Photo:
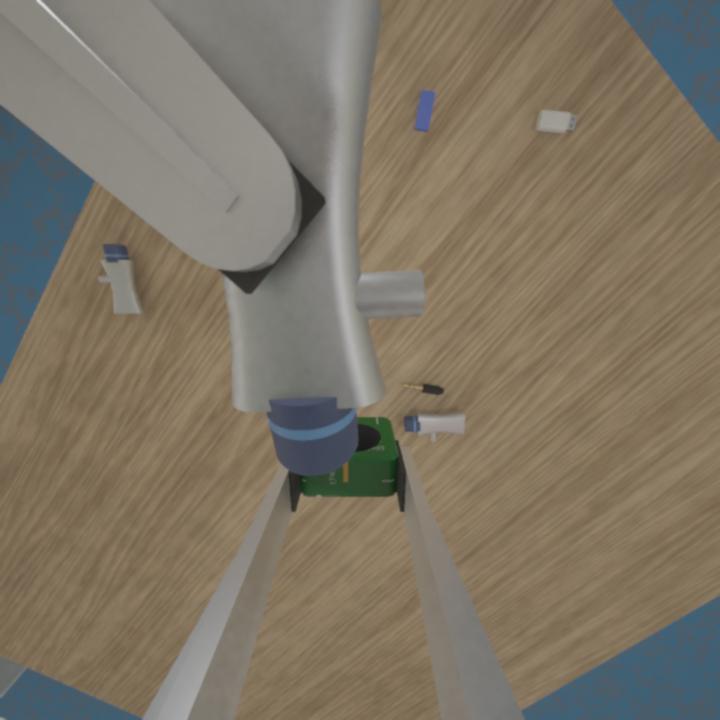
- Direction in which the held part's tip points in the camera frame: [0.05, 0.90, 0.42]
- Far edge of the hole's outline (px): [353, 423]
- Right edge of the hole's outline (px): [380, 435]
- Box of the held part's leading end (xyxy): [279, 420, 356, 475]
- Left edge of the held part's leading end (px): [279, 448]
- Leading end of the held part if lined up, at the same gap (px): [354, 380]
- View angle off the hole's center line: 59°
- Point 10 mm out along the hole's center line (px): [354, 418]
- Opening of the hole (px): [354, 436]
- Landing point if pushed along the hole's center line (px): [322, 528]
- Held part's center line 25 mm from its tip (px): [306, 366]
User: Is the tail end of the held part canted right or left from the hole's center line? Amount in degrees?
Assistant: 4° left
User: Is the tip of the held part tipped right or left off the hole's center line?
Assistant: Right
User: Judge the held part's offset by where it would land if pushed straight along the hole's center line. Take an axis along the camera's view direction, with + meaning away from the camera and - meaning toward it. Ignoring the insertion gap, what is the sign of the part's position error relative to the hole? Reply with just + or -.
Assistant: -
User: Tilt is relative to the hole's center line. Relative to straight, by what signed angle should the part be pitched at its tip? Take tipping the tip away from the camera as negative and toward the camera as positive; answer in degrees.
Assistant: +9°
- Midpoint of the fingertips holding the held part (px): [298, 255]
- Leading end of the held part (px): [318, 444]
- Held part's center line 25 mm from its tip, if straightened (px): [314, 360]
